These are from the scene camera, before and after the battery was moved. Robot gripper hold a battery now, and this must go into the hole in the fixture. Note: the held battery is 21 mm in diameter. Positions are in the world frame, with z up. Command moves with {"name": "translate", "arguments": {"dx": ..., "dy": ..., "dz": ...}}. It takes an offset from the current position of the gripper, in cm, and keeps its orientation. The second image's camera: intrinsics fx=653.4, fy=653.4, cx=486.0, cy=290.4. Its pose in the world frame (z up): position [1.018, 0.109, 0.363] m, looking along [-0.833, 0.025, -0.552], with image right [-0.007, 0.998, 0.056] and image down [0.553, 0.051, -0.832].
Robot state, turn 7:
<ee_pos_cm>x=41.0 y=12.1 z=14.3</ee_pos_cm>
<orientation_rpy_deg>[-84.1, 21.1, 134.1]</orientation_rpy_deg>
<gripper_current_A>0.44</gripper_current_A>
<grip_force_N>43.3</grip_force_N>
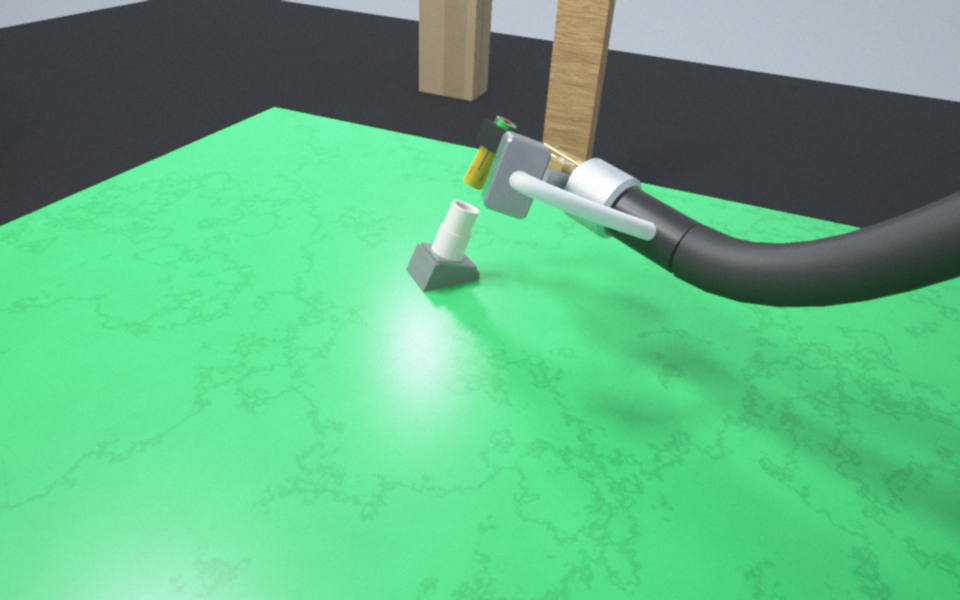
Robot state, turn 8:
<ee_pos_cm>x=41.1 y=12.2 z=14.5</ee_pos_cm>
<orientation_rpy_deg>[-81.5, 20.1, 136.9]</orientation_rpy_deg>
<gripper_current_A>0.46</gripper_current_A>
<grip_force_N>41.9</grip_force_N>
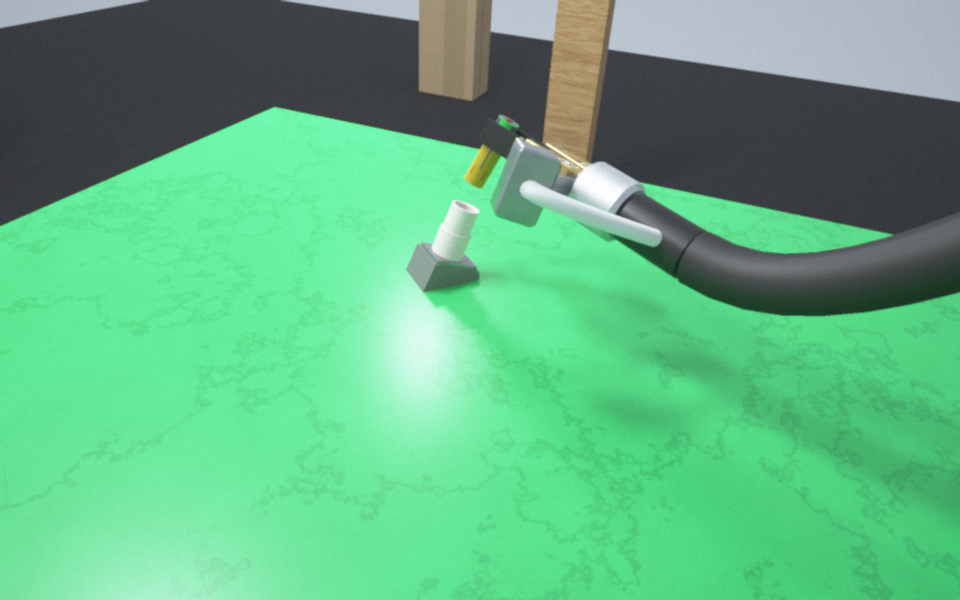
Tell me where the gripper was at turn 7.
x=41.0 y=12.1 z=14.3
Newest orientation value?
[-81.5, 20.1, 136.9]
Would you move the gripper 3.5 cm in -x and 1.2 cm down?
{"name": "translate", "arguments": {"dx": -3.5, "dy": 0.0, "dz": -1.2}}
